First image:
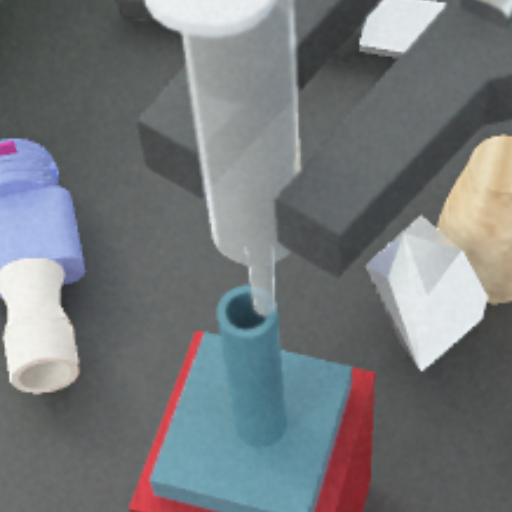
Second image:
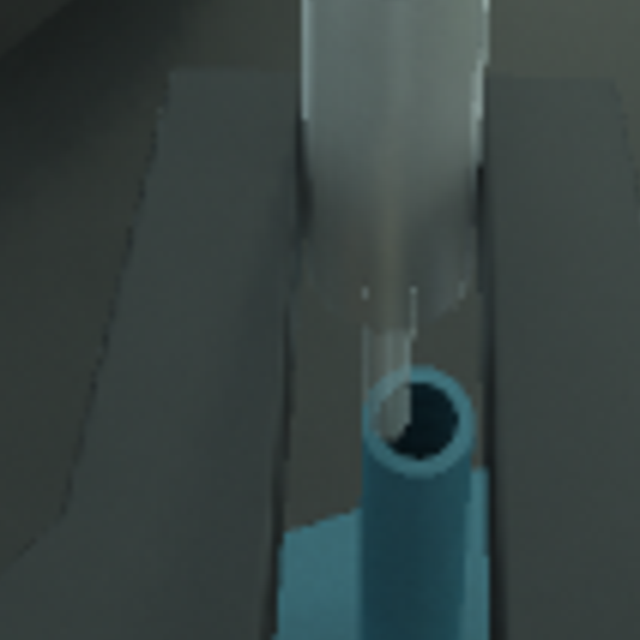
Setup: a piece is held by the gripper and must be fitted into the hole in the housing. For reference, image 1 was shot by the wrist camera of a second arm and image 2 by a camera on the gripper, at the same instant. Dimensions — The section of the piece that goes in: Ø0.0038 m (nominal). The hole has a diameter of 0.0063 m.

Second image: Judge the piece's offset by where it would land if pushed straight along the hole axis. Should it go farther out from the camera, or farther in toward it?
Farther out from the camera, 1 mm.
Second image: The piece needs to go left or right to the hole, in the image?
Right
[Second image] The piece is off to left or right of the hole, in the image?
Left
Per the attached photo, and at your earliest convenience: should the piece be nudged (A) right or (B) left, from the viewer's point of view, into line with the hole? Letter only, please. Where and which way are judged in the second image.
A
